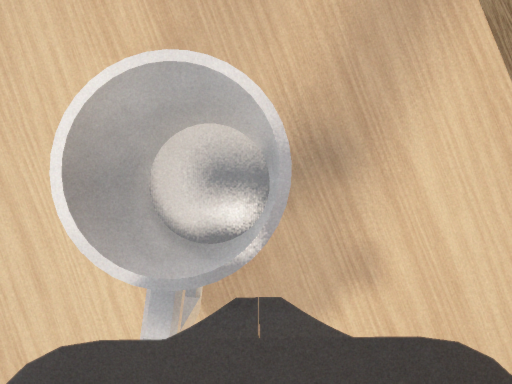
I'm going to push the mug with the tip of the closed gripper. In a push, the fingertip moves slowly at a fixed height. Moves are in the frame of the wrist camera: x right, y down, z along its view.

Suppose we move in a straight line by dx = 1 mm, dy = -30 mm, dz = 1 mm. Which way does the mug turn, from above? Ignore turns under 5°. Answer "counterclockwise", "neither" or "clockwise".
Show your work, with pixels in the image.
The push goes from (258, 303) to (260, 212).
In the image, it goes mostly up.
The center of mass is at (196, 193). Projected to the push's height, it's at (177, 191).
The push's line passes right of the center of mass.
Pushing up, right of the center of mass, turns it counterclockwise.
Answer: counterclockwise
